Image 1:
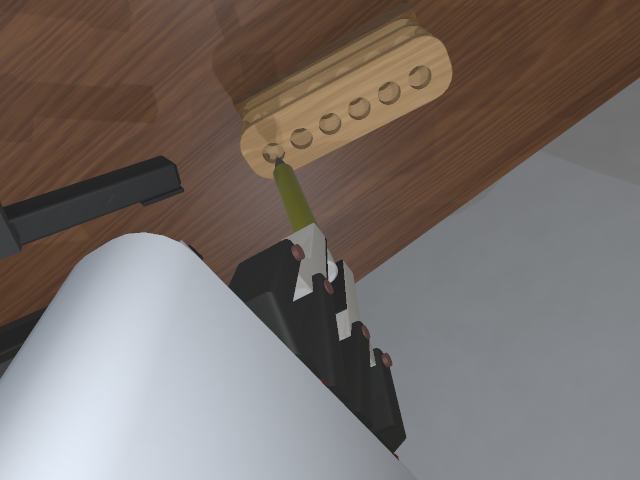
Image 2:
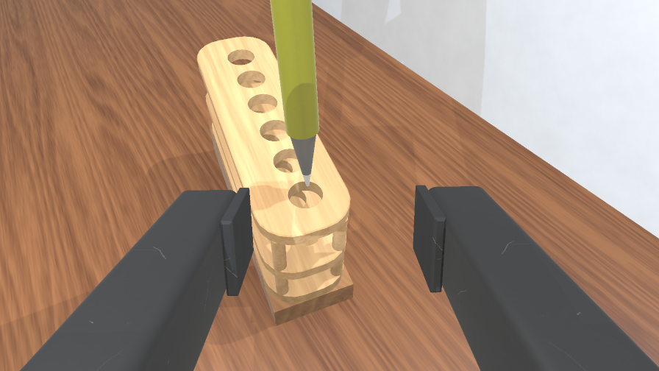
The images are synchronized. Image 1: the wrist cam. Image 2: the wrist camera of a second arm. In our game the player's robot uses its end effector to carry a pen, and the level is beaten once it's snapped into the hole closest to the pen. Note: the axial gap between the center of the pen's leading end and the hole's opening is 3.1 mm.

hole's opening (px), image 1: (273, 153)
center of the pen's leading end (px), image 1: (276, 156)
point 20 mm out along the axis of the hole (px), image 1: (274, 169)
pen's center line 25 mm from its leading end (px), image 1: (283, 173)
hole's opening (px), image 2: (305, 194)
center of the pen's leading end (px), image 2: (307, 185)
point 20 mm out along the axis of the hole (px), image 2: (305, 155)
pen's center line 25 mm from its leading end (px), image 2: (302, 127)
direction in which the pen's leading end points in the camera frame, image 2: [0.03, 0.74, 0.68]
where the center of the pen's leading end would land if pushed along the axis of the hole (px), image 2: (307, 191)
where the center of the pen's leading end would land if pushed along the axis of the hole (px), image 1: (276, 154)
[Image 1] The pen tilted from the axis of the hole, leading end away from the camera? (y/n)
yes
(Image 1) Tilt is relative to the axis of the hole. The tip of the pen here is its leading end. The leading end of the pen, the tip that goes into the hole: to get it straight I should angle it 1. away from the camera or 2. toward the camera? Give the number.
2
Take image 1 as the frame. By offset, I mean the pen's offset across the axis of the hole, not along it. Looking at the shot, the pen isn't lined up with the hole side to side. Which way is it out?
Right
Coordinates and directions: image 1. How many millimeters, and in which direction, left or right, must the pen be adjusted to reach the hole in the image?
1.6 mm, left
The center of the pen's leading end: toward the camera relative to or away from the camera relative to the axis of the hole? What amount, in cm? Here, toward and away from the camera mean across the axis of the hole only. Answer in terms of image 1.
away, 0.06 cm
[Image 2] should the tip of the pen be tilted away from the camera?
yes
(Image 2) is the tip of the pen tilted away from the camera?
no
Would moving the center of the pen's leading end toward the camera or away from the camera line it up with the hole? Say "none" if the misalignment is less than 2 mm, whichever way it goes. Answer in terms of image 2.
none
